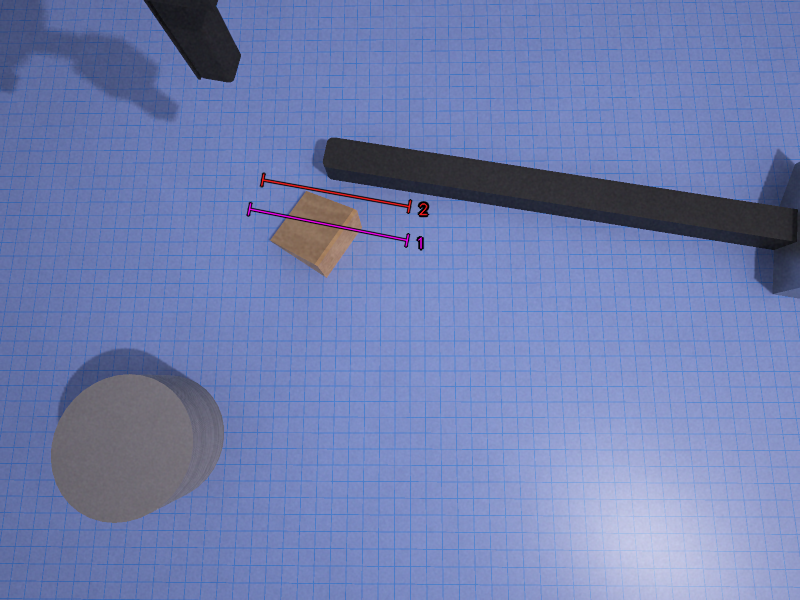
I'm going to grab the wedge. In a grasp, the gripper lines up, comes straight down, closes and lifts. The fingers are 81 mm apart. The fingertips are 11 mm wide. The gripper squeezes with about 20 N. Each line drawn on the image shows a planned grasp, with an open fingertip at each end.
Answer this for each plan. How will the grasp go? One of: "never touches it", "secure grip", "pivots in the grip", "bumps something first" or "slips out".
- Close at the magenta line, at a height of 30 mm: never touches it
